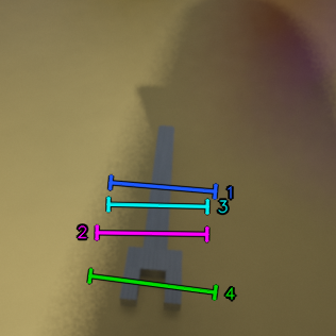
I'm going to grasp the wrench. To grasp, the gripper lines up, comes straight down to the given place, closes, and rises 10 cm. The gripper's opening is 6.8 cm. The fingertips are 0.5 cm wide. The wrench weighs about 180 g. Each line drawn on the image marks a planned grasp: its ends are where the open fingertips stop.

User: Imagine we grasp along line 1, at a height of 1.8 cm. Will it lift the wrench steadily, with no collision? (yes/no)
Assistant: no
